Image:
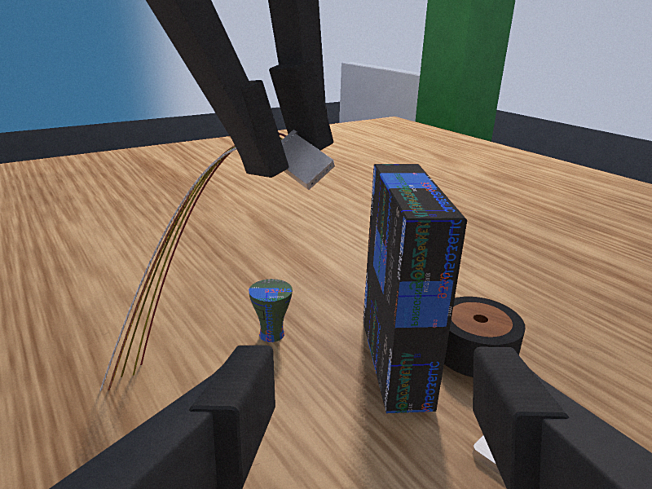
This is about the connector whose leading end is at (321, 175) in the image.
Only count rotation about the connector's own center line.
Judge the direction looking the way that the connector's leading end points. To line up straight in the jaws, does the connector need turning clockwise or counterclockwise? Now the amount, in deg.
counterclockwise, 19 degrees
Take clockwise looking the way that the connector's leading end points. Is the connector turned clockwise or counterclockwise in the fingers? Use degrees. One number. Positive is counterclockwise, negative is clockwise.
-19
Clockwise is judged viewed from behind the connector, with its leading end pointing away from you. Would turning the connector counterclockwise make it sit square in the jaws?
yes
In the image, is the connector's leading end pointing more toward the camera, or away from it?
toward
